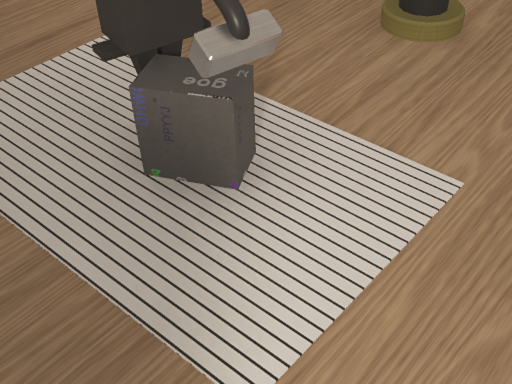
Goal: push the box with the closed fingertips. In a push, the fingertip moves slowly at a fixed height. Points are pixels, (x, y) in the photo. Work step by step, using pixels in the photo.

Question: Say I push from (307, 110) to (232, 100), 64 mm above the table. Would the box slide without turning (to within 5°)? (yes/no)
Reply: Center of mass: (196, 121)
The line of the push goes through the center of mass.
That leaves almost no lever to turn it.
Answer: yes
